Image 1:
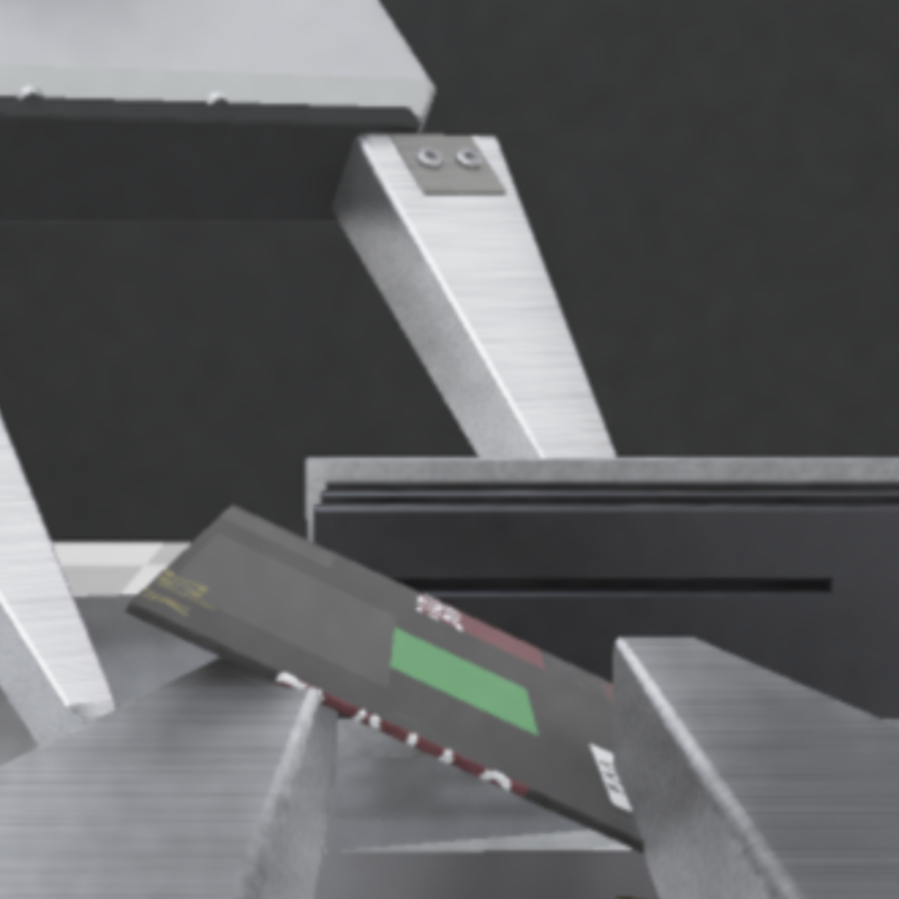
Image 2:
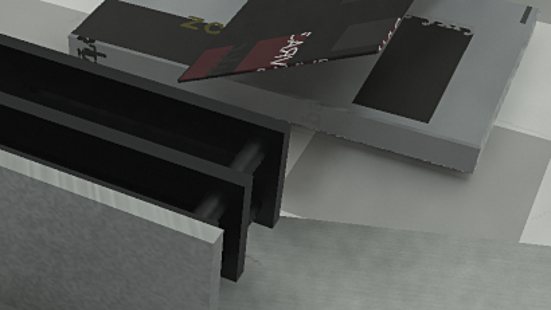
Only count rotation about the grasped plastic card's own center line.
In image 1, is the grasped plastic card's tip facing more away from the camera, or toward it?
away
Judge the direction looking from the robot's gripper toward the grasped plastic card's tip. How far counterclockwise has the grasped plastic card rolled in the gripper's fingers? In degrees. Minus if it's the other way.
-25
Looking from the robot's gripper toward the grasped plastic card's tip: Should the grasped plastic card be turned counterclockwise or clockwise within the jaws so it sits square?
counterclockwise
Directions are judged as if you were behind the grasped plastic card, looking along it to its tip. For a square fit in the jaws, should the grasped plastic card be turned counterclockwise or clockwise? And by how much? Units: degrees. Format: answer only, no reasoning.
25° counterclockwise
